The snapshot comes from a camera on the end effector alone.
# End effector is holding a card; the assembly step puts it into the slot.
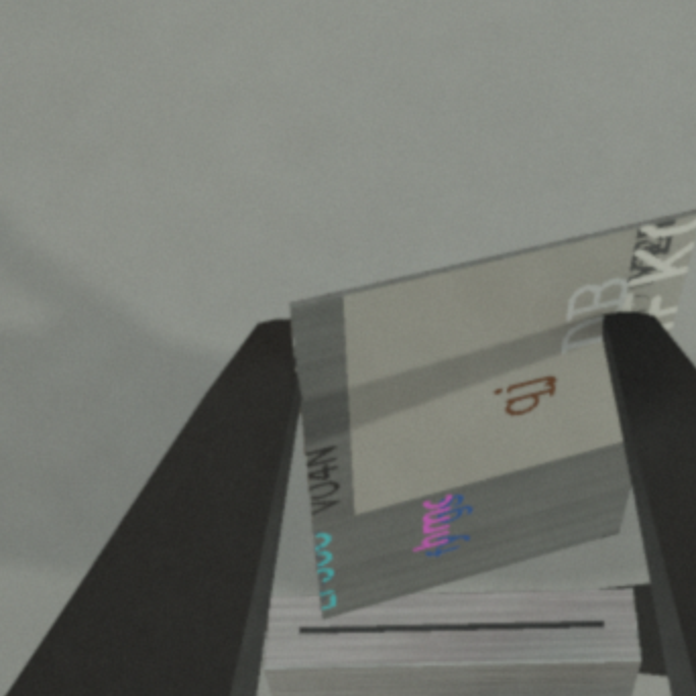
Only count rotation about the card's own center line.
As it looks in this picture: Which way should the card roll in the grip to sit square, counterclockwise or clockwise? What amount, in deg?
clockwise, 17°

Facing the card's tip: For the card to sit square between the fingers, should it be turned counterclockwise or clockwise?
counterclockwise

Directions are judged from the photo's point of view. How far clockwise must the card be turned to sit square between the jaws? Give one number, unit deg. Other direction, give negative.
+17

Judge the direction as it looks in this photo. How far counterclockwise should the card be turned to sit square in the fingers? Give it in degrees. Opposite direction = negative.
-17

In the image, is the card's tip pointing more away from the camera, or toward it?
away
